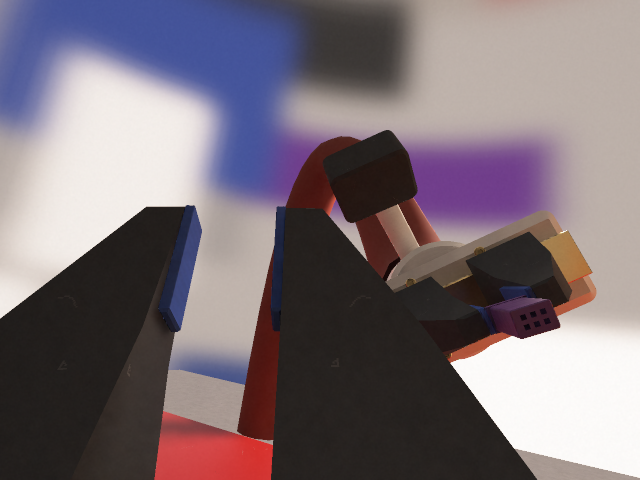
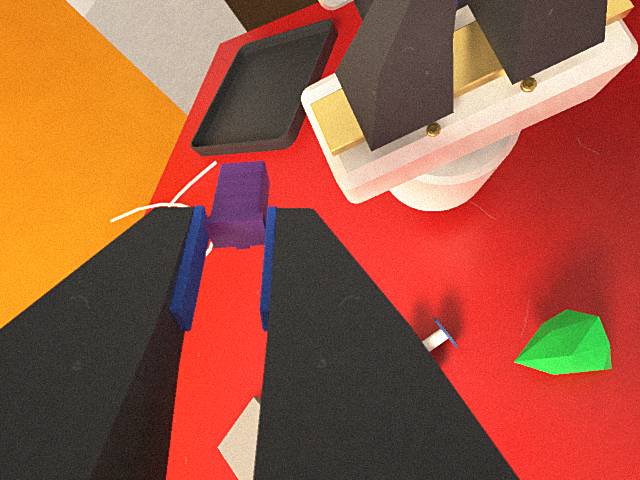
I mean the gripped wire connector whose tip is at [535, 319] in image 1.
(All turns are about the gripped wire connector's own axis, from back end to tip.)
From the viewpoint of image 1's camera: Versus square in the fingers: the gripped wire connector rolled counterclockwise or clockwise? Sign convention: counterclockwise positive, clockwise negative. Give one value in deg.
-7
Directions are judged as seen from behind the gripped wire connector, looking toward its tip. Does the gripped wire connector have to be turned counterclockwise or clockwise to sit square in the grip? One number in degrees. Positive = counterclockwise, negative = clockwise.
-7
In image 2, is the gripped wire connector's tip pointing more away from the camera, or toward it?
Away
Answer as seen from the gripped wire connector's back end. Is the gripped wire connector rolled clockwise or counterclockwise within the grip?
Counterclockwise
